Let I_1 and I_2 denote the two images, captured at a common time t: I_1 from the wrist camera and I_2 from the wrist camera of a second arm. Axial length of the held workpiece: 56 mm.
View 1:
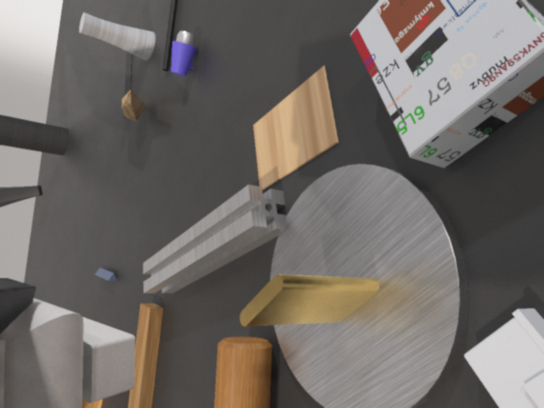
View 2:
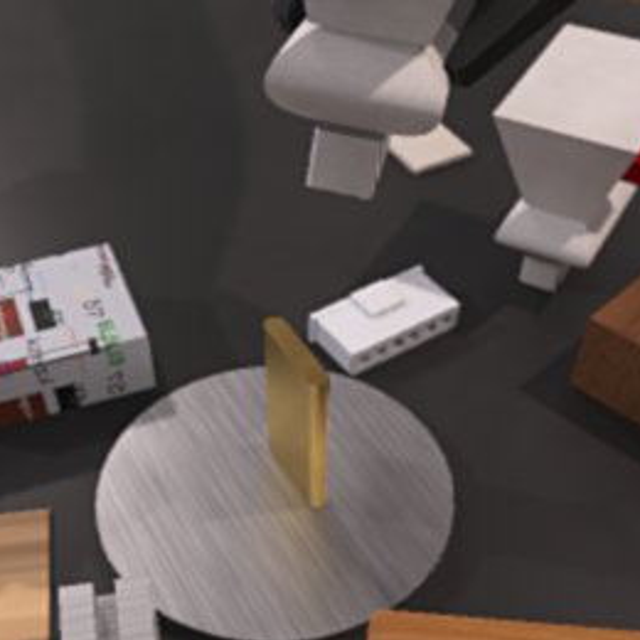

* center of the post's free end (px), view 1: (260, 301)
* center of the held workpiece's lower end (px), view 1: (98, 346)
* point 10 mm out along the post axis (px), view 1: (232, 301)
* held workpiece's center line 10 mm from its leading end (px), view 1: (55, 356)
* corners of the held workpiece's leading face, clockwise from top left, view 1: (67, 311), (136, 335), (135, 389), (67, 355)
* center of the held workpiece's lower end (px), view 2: (350, 162)
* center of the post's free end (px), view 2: (295, 350)
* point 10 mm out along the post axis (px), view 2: (295, 315)
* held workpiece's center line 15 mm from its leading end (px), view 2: (366, 76)
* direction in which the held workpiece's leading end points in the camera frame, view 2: [-0.12, 0.73, 0.67]
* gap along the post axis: 46.8 mm
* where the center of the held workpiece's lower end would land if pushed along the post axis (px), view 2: (341, 354)
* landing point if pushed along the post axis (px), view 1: (258, 336)

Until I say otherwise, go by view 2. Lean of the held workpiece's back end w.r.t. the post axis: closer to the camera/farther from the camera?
farther

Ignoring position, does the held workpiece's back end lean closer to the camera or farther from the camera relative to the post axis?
farther

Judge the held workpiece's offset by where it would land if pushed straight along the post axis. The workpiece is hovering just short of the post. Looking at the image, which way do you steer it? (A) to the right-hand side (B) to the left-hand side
B

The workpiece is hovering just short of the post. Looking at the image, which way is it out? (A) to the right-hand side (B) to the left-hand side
A

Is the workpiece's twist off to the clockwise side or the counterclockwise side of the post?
clockwise

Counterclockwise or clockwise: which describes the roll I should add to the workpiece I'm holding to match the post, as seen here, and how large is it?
Counterclockwise, 40°.

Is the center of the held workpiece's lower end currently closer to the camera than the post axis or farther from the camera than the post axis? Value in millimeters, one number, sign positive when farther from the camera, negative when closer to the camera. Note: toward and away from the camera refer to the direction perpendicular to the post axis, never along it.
-1.1

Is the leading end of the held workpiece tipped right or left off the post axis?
left

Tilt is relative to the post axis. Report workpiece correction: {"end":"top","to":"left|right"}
{"end":"top","to":"left"}

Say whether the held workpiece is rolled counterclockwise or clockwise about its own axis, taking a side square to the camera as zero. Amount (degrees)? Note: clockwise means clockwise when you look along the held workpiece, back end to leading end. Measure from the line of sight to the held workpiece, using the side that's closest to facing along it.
4° clockwise

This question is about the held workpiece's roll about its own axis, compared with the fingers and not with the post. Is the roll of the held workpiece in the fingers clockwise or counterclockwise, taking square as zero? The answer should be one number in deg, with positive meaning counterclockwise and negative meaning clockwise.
24

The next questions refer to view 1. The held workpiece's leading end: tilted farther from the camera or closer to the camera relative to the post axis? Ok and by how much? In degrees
12° farther

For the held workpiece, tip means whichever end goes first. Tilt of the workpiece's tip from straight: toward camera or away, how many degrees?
Away, 12°
